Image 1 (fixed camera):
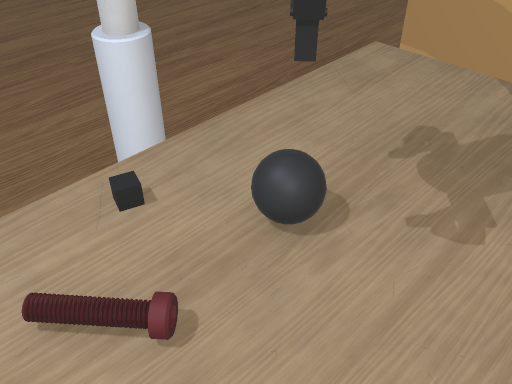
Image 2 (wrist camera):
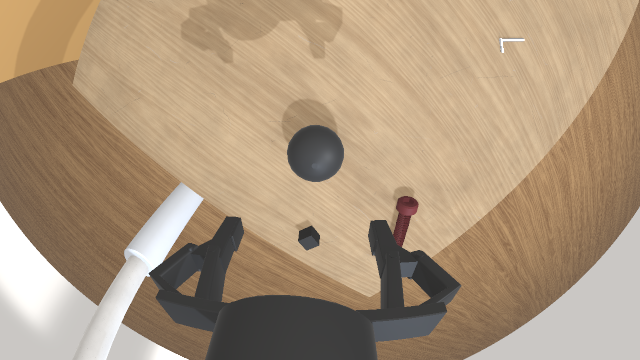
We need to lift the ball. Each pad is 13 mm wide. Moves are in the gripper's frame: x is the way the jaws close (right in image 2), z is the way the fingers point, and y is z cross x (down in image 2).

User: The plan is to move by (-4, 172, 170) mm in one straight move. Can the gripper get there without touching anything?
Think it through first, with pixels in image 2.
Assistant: Path of the gripper's tip: (304, 227) to (311, 239)
Height above the table: 164 mm to -6 mm
After 233 mm, a finger hits the table at (284, 235).
Answer: No

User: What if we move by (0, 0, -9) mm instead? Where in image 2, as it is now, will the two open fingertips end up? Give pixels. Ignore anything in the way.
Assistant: (239, 233) and (371, 237)

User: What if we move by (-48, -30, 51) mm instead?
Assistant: (200, 152) and (299, 152)

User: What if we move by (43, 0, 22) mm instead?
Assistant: (309, 207) and (420, 207)

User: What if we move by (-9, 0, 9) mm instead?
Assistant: (233, 215) and (353, 219)
